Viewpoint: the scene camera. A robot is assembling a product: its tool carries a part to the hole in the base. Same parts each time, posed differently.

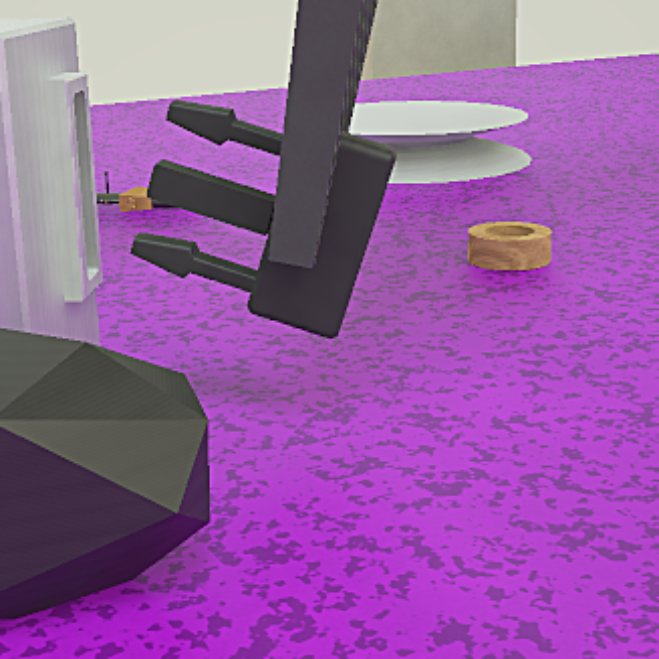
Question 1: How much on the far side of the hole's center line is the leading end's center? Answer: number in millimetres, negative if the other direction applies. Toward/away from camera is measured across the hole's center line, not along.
+6.5
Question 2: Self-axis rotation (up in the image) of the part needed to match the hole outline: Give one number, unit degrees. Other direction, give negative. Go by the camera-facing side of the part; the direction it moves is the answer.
+0.2
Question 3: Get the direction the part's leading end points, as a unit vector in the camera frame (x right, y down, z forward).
[-0.95, -0.31, 0.05]
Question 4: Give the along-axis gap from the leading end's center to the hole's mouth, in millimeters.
10.1 mm

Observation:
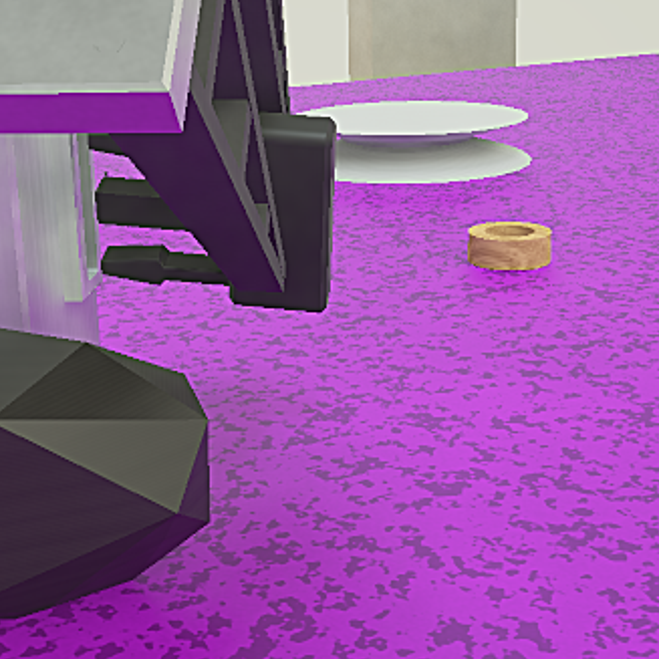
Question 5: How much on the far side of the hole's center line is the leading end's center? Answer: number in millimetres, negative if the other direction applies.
-3.2
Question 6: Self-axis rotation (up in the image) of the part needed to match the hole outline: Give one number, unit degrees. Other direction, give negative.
+20.1
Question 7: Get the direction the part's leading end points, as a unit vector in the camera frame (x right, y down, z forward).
[-0.99, -0.09, 0.12]
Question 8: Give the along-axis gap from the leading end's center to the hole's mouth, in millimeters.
3.2 mm

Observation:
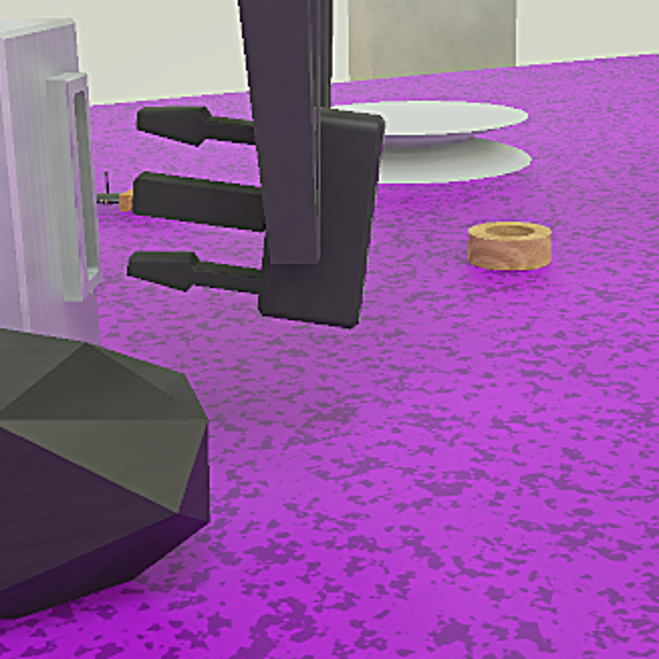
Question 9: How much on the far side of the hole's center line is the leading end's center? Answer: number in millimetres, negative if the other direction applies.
-5.6
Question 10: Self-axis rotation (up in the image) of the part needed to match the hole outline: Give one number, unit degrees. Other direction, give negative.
+2.2
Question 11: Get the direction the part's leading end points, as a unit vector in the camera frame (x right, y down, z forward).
[-0.98, -0.14, 0.11]
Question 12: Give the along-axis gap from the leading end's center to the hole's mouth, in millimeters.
10.2 mm

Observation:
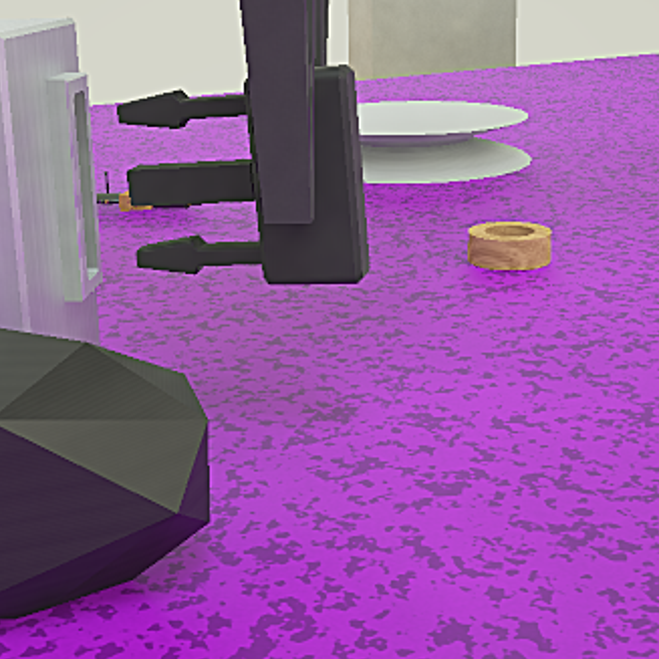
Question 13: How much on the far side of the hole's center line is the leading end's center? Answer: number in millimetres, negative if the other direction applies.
+0.4
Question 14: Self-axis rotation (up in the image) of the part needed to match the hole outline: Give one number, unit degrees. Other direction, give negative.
0.0
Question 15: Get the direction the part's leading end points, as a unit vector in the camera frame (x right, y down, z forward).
[-0.96, 0.02, 0.29]
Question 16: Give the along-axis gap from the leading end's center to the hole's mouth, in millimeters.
8.1 mm

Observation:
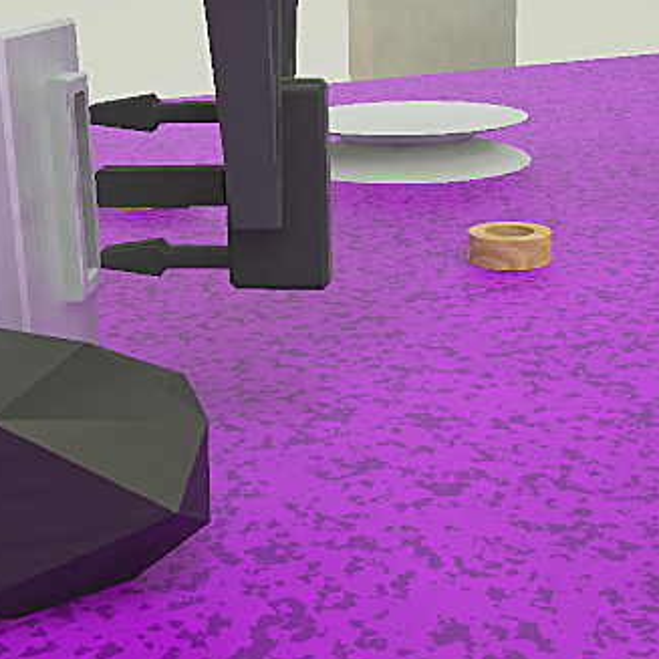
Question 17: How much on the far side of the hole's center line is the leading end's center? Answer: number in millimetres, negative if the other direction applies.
0.0
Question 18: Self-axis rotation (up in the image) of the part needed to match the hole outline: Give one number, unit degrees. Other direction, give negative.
0.0
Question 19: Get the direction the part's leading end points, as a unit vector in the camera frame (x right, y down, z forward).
[-0.99, -0.01, 0.15]
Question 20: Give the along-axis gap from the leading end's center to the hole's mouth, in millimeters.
2.3 mm

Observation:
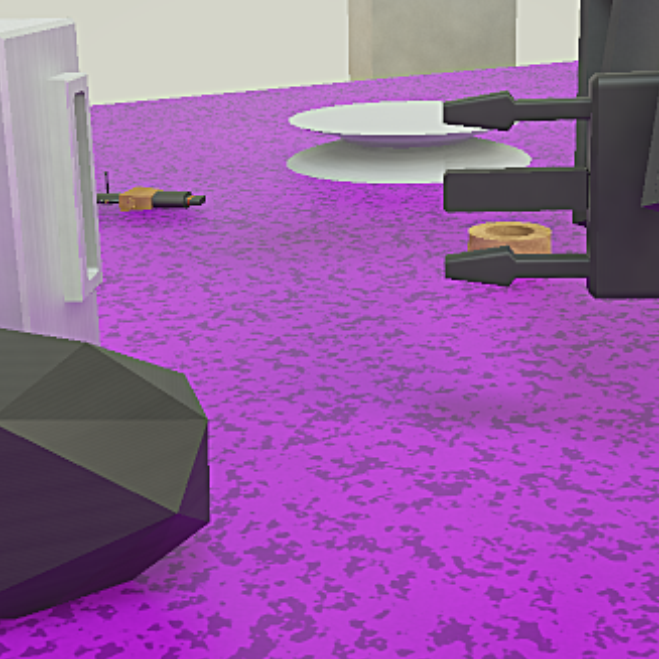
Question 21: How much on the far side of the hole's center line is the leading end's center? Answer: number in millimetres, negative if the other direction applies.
-4.6
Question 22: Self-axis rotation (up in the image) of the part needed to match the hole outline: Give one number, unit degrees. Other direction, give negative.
-2.5
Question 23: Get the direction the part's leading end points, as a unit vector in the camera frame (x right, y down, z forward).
[-0.98, 0.01, 0.18]
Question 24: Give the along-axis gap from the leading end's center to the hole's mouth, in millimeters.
61.0 mm

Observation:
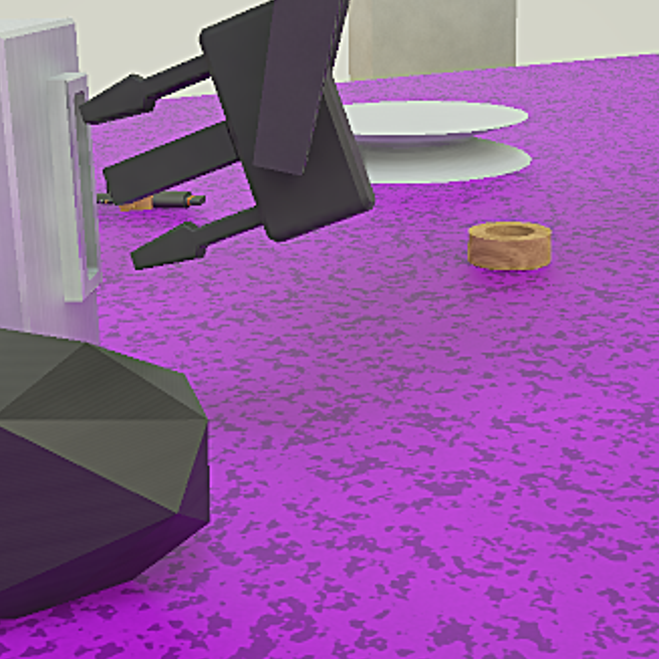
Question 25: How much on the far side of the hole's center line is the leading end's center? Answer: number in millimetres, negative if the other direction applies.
-10.7
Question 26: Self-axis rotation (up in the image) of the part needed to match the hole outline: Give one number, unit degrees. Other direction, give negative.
-12.4
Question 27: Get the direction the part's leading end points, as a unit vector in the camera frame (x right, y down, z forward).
[-0.91, 0.32, 0.27]
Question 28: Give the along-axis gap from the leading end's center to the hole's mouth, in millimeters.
7.8 mm
